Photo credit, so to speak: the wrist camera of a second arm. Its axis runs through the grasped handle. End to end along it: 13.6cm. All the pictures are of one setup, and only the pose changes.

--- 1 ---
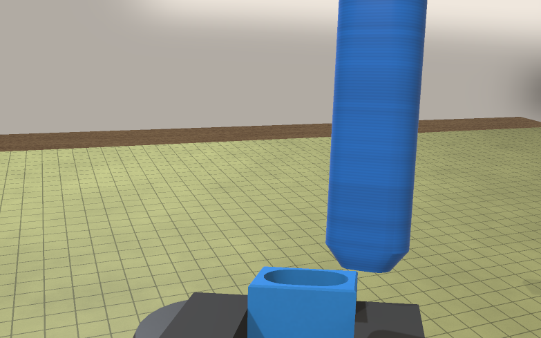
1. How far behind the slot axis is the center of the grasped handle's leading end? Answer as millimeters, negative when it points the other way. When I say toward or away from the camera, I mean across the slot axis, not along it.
-9.9
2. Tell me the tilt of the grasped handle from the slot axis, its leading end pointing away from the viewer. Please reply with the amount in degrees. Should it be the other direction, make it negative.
-1.3
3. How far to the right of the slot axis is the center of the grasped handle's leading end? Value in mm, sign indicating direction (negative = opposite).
11.4

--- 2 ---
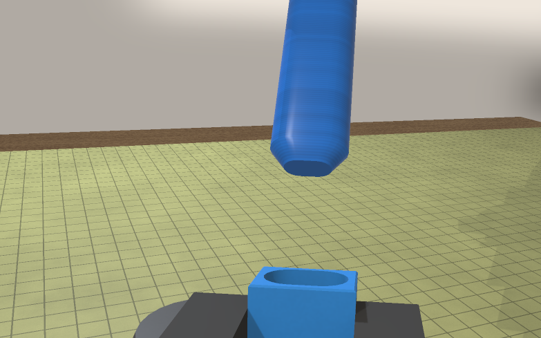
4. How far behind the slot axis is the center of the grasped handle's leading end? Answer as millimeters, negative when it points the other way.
-2.1
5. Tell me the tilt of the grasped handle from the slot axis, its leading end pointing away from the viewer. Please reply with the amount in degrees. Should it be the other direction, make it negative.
-34.9
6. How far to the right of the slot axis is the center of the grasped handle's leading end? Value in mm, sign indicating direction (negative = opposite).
-0.3
